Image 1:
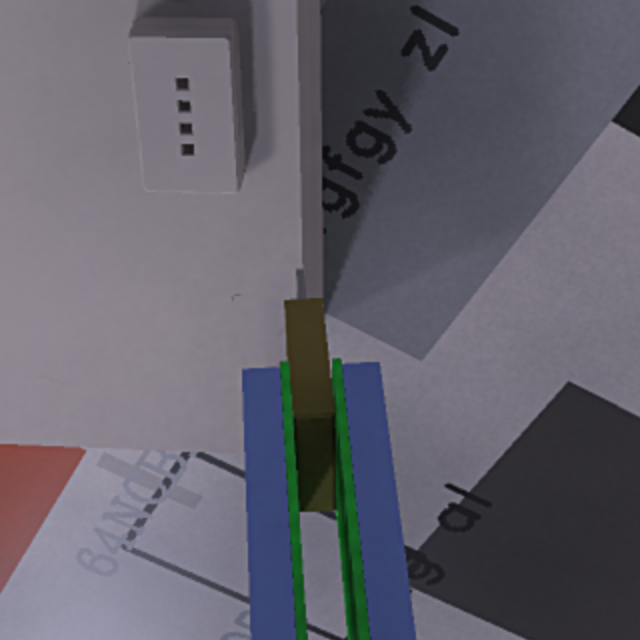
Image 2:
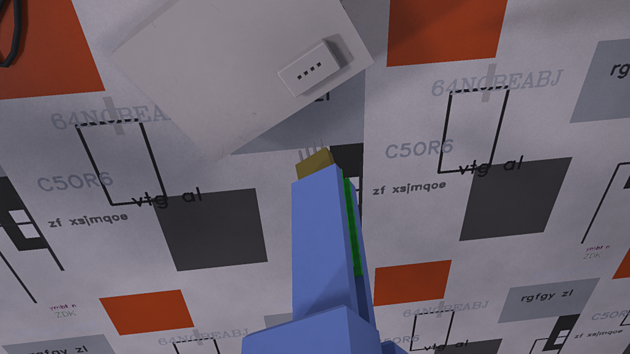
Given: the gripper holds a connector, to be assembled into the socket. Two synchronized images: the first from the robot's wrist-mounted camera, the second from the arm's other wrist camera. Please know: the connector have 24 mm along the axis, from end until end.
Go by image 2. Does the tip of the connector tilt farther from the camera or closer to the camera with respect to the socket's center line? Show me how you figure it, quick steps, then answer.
Tip at (309,144)
10 mm back along its center line: (314,165)
If it were straight, that would be at (312,162)
The difference has a component of 3.4 px farther from the camera
At about 2.76 px/mm, that's 3.4 / 2.76 = 1.2 mm
Its back end leans asin(1.2 / 10) = 7° that way, so its tip points closer to the camera
Answer: closer

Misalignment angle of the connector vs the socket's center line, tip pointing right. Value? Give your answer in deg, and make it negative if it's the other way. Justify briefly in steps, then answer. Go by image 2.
Tip at (309,144)
10 mm back along its center line: (314,165)
If it were straight, that would be at (312,162)
The difference has a component of 1.8 px right
At about 3.35 px/mm, that's 1.8 / 3.35 = 0.5 mm
Its back end leans asin(0.5 / 10) = 3° that way, so its tip points left
Answer: -3

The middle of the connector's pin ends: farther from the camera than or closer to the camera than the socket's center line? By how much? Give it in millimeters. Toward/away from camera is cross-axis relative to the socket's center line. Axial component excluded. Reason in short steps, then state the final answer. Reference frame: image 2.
Image 2: tip at (309,144), socket at (309,71)
Image 1: tip at (301,304), socket at (185,117)
Let g be the gap along the axis, d the offset away from image 2's camera, and s the offset to the right in image 2
s ≈ -4.5 mm
In image 2 it looks 22.1 mm out along the axis: 0.37 g + 0.93 d + 0.04 s = 22.1
In image 1 it looks 13.4 mm out along the axis: 0.48 g + 0.04 d - 0.88 s = 13.4
Solving: g = 18.3 mm, d = 16.7 mm
Answer: 16.7 mm farther

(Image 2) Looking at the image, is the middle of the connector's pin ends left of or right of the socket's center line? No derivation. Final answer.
left

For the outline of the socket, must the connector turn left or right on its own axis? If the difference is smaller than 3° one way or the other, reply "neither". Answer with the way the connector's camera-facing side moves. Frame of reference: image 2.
neither
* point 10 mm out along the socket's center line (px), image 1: (170,164)
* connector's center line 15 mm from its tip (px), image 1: (309,399)
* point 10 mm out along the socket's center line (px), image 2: (312,83)
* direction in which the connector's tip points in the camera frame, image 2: [-0.17, -0.67, 0.73]
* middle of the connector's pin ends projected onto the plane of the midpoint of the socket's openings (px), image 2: (305,118)
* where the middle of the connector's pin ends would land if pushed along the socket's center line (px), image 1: (315,208)
